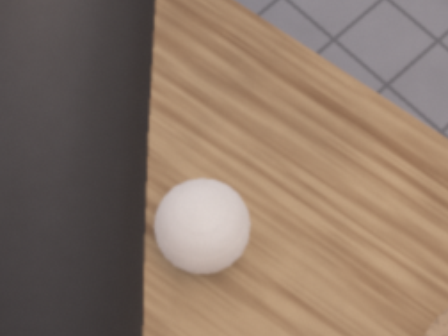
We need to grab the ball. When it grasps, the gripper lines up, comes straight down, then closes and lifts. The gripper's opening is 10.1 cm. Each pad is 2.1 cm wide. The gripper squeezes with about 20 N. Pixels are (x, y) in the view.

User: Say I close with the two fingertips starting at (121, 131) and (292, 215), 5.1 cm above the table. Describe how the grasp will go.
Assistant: The fingers miss it, and close on air.
